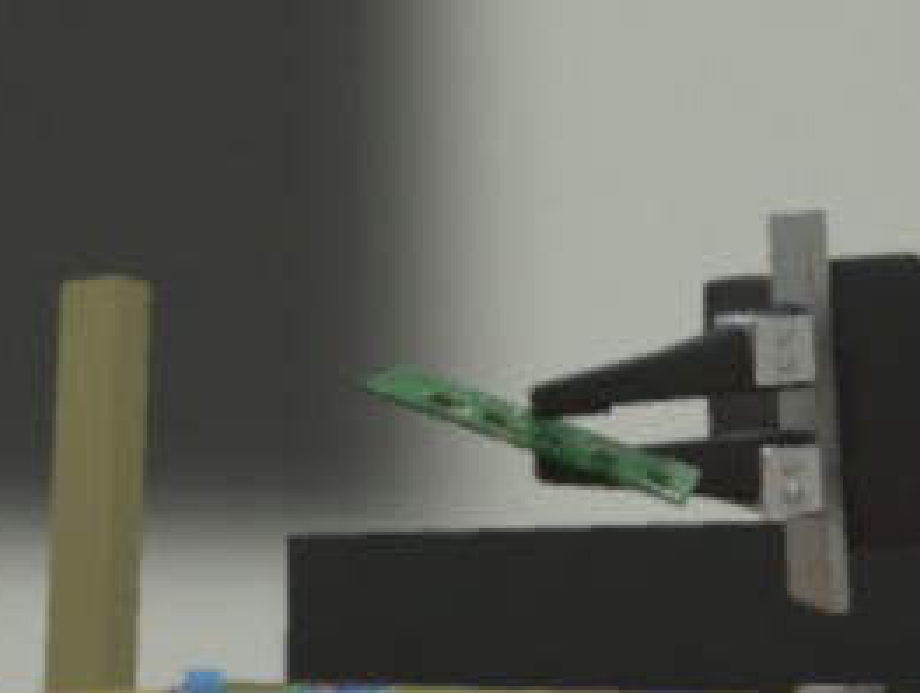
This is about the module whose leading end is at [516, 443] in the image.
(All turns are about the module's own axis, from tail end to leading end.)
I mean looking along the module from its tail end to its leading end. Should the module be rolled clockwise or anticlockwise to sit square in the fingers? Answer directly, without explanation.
Clockwise
